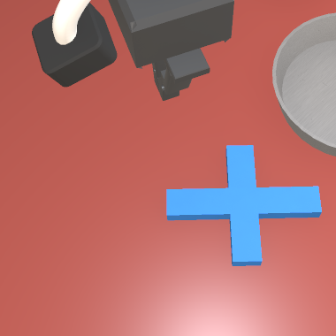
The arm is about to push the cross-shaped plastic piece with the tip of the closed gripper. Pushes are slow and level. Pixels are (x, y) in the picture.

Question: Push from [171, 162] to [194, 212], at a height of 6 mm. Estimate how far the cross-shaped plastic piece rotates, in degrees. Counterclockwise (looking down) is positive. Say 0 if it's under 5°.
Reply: 22
